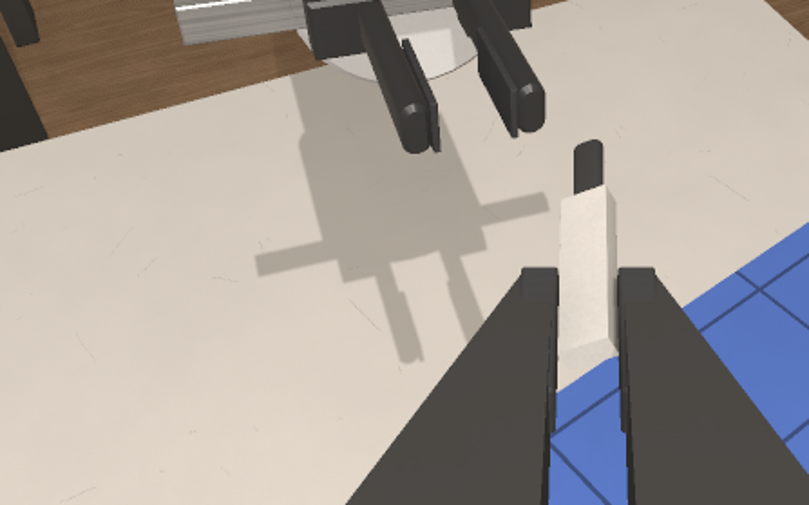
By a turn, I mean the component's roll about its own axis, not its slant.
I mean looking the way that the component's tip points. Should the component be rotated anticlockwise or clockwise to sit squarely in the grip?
clockwise

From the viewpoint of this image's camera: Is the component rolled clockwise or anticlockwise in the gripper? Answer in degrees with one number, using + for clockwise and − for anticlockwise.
-25
